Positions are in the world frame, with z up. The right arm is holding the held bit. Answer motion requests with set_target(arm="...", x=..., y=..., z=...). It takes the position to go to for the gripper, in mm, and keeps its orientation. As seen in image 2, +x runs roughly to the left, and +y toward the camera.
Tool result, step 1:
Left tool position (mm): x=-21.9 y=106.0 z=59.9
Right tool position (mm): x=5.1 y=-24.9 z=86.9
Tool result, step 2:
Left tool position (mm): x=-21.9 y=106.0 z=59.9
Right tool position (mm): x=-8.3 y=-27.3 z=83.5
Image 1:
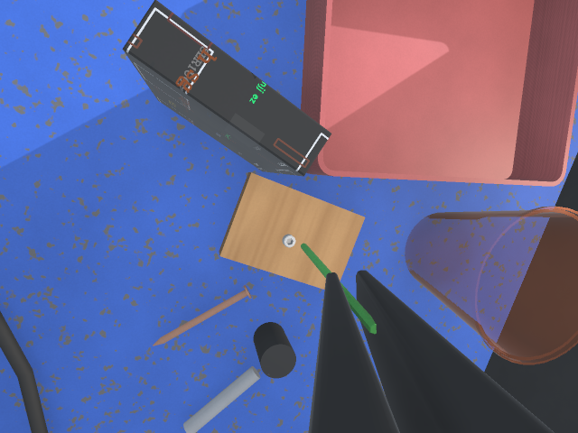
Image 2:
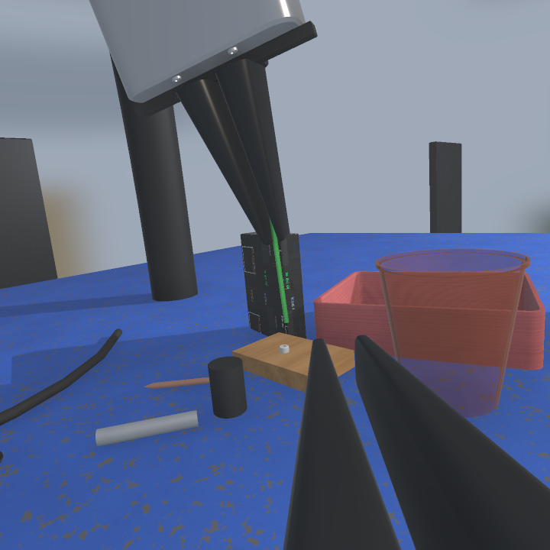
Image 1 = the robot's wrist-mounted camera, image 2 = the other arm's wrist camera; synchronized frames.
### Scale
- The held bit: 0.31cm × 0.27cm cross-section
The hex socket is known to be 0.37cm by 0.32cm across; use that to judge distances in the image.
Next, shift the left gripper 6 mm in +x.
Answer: set_target(arm="left", x=-15.9, y=106.0, z=59.9)
